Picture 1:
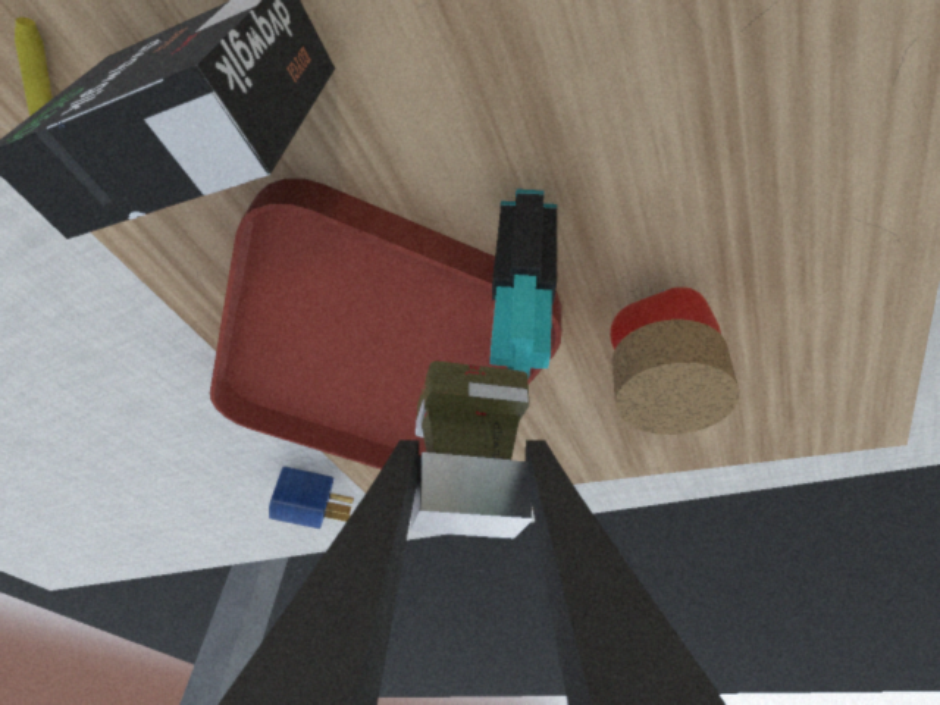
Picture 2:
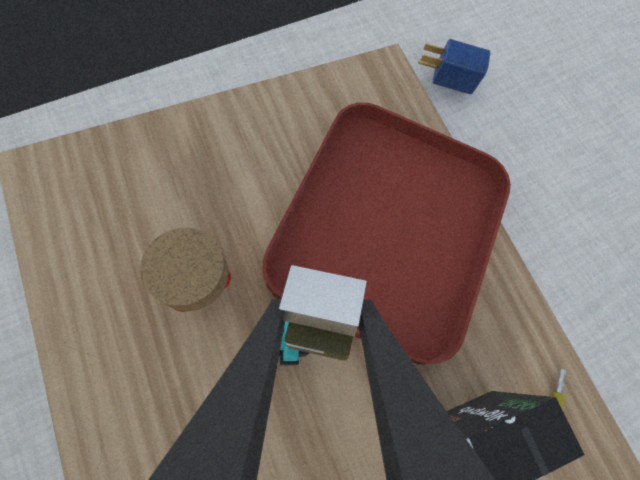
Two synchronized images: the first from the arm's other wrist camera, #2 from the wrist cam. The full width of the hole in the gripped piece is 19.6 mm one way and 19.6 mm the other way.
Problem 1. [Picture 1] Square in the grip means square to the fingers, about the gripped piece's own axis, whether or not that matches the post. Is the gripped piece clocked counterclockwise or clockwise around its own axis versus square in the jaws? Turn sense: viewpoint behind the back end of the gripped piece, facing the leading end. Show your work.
Across its leading end, its midline runs from (423, 384) to (515, 395)
Square in the fingers, that would run from (422, 390) to (517, 390)
So it's rolled about 13° clockwise
Answer: Clockwise

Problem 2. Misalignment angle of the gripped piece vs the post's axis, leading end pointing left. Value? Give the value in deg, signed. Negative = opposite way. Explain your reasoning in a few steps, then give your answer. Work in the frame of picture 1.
Leading end at (470, 390)
30 mm back along its center line: (469, 477)
If it were straight, that would be at (460, 470)
The difference has a component of 10.1 px right
At about 3.38 px/mm, that's 10.1 / 3.38 = 3.0 mm
Its back end leans asin(3.0 / 30) = 6° that way, so its leading end points left
Answer: 6

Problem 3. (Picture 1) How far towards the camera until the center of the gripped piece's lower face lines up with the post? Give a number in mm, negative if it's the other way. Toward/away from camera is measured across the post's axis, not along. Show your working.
Leading end at (470, 390), post at (519, 363)
Gap along the axis ≈ 6.5 mm
Pushed straight on, it lands at (472, 374)
Its miss has a component of 15.5 px away from the camera
Scale that way ≈ 1.97 px/mm
Offset = 15.5 / 1.97 = 7.9 mm
Answer: 7.9

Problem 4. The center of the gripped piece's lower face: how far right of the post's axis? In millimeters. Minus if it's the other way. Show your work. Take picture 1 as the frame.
Leading end at (470, 390), post at (519, 363)
Gap along the axis ≈ 6.5 mm
Pushed straight on, it lands at (472, 374)
Its miss has a component of 46.3 px left
Scale that way ≈ 3.04 px/mm
Offset = 46.3 / 3.04 = 15.2 mm
Answer: -15.2

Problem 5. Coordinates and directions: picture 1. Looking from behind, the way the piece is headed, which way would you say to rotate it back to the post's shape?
Counterclockwise.

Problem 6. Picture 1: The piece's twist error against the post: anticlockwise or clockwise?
The twist error is clockwise.

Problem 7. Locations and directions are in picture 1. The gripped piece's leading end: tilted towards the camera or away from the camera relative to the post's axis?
Towards

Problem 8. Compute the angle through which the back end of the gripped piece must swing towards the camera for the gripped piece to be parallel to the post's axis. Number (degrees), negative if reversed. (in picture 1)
8

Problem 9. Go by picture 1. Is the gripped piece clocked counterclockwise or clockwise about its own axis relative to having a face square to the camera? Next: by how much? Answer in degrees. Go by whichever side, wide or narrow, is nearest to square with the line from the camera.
Clockwise, 12°
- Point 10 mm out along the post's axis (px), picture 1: (518, 387)
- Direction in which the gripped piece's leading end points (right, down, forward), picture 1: [0.00, -0.83, 0.55]
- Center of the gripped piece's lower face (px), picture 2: (323, 323)
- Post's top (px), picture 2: (291, 339)
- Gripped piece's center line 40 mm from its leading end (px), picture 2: (323, 298)
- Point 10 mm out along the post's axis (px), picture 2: (292, 338)
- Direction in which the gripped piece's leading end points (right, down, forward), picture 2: [0.00, 0.45, 0.89]
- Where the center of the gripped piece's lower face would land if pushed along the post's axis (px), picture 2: (321, 325)
